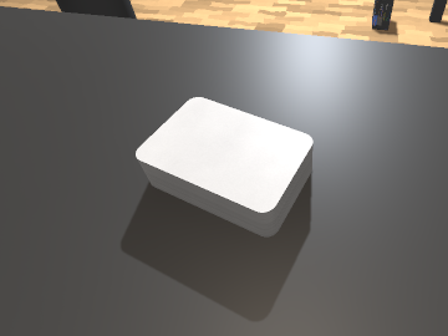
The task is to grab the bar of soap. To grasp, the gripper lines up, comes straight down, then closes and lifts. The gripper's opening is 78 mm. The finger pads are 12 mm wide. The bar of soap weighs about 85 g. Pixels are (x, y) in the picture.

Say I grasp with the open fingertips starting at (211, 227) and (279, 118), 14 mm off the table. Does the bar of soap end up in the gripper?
Yes.
